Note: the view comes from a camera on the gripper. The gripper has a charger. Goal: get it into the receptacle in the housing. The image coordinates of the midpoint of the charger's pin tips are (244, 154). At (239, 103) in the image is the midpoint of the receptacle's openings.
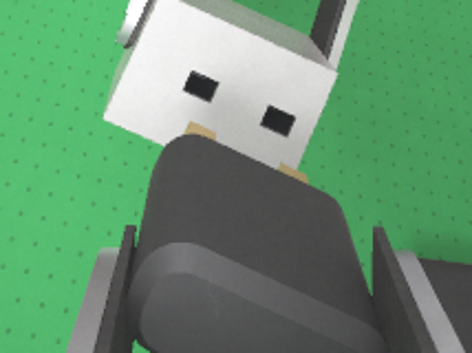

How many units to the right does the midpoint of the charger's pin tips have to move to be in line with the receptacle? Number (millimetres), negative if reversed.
2.1
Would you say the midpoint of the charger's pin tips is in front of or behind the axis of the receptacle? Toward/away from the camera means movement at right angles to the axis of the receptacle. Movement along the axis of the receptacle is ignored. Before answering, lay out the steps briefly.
Leading end at (244, 154), receptacle at (239, 103)
Gap along the axis ≈ 22.7 mm
Pushed straight in, it lands at (233, 114)
Its miss has a component of 8.0 px away from the viewer
Scale that way ≈ 3.95 px/mm
Offset = 8.0 / 3.95 = 2.0 mm
=> behind
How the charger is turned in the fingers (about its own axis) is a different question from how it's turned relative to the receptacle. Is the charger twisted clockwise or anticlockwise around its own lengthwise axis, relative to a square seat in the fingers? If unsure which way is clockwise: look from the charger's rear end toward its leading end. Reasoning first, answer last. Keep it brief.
Across its leading end, its midline runs from (186, 127) to (302, 181)
Square in the fingers, that would run from (180, 154) to (308, 155)
So it's rolled about 24° clockwise
=> clockwise
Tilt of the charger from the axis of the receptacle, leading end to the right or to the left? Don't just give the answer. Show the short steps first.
Leading end at (244, 154)
50 mm back along its center line: (257, 334)
If it were straight, that would be at (285, 316)
The difference has a component of 31.5 px to the left
At about 7.17 px/mm, that's 31.5 / 7.17 = 4.4 mm
Its rear end leans asin(4.4 / 50) = 5° that way, so its leading end points to the right
=> right
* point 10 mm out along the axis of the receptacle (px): (244, 119)
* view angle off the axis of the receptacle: 21 degrees
